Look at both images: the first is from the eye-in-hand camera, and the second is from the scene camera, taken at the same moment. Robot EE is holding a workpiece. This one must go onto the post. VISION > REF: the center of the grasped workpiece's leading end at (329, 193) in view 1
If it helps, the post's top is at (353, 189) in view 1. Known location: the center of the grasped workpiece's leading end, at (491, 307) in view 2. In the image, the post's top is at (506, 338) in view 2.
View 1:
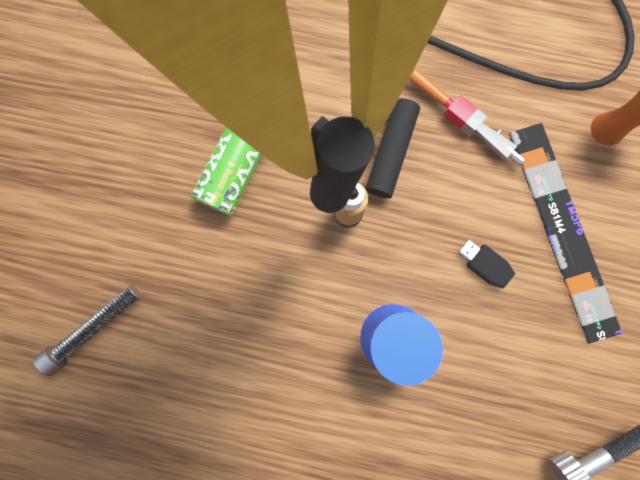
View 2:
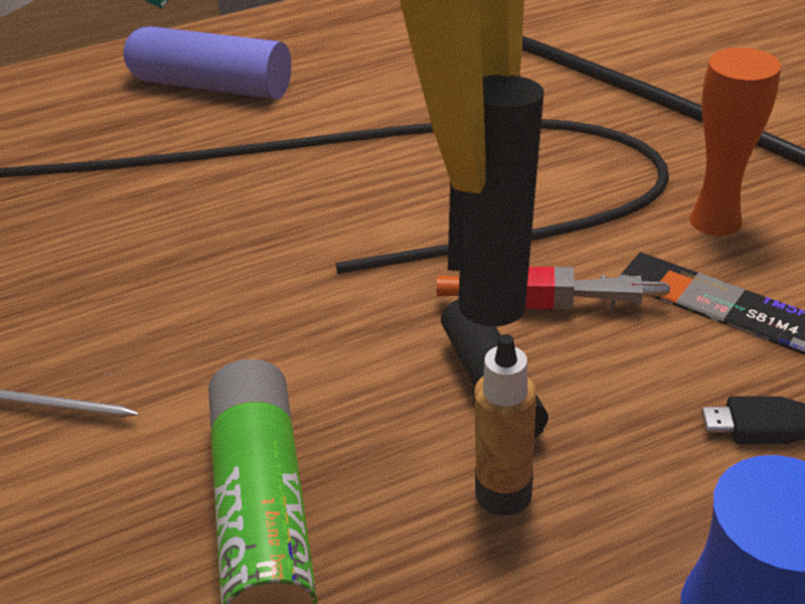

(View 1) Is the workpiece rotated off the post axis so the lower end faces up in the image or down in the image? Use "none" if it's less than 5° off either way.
none
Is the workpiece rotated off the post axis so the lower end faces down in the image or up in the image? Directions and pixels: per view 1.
Down
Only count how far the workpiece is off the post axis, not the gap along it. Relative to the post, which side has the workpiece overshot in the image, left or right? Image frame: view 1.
Left
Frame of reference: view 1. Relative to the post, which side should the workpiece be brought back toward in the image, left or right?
Right
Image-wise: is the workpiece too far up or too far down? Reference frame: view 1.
Too far down
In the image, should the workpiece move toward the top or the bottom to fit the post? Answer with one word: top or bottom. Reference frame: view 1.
top
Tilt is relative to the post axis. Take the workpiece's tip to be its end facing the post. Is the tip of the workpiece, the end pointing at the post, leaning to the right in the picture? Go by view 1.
No
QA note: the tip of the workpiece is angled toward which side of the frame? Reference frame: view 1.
Left
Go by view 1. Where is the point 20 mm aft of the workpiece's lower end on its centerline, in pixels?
(335, 176)
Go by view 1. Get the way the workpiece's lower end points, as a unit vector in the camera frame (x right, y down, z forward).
[-0.06, 0.15, 0.99]
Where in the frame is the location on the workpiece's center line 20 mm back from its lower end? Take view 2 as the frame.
(496, 221)
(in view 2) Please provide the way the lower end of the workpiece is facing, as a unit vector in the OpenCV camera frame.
[0.00, 0.81, 0.59]
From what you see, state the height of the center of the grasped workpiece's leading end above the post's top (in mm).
17.5
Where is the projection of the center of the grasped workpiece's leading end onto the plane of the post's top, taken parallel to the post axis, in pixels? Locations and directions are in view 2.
(491, 369)
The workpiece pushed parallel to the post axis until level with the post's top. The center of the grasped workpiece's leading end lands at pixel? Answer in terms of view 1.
(329, 203)
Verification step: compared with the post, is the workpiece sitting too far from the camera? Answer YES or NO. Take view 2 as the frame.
NO
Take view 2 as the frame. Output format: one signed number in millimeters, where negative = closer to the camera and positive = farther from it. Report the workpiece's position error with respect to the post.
-9.7
